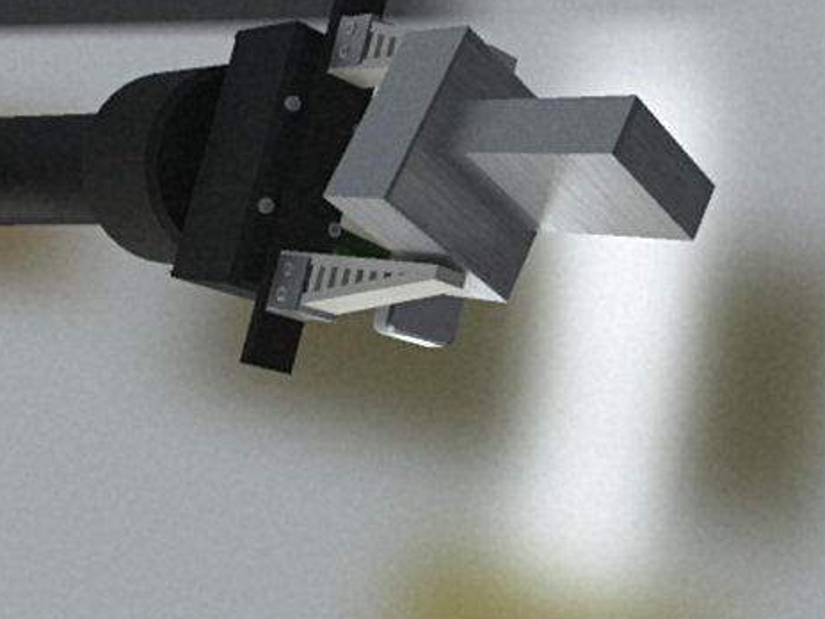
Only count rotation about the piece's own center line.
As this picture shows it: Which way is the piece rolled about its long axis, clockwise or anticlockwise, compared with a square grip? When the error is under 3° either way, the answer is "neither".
Clockwise
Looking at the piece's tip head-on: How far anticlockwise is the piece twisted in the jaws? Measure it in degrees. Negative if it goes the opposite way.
-15
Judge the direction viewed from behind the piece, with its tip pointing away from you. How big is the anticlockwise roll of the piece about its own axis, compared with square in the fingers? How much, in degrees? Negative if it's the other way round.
15
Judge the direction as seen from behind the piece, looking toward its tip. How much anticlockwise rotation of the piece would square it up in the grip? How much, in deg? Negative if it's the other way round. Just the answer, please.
-15
